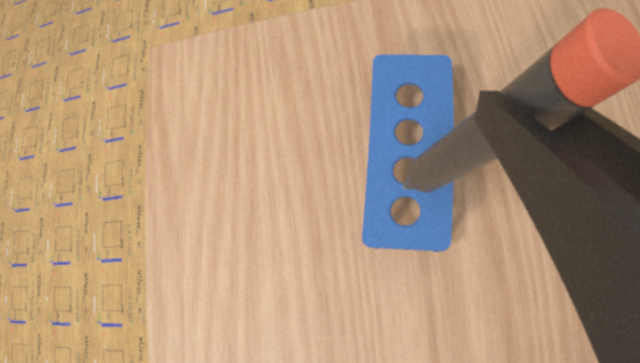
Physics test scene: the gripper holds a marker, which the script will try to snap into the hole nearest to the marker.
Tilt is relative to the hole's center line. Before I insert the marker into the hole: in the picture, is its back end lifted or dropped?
Dropped
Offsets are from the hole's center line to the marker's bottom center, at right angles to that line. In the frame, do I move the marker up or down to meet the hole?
down
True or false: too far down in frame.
False
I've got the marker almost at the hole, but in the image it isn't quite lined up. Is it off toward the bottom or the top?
top
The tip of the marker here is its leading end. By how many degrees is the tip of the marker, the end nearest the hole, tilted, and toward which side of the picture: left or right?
16° to the left
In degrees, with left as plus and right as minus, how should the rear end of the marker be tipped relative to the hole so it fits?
+16°
